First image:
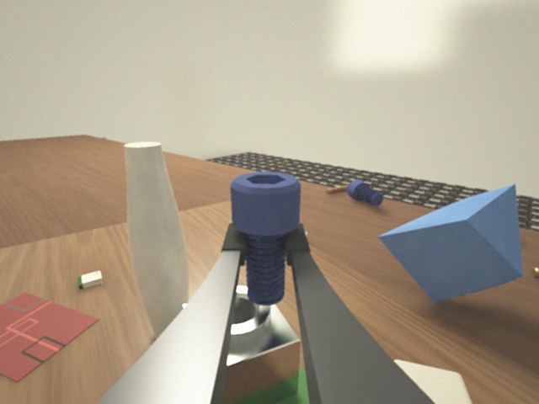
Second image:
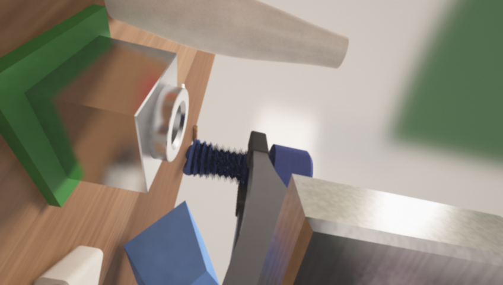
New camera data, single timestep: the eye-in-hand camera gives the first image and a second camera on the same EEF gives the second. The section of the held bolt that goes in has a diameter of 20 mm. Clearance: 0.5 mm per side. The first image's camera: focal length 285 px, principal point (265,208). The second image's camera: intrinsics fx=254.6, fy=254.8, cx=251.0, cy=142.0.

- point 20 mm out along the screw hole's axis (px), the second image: (218,133)
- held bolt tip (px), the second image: (191,156)
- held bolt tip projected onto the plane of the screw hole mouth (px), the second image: (175,153)
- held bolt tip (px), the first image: (265,294)
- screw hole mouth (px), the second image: (178,125)
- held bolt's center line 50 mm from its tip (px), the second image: (284,175)
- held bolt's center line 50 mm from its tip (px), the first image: (265,201)
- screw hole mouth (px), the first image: (235,307)
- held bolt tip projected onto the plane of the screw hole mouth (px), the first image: (265,307)
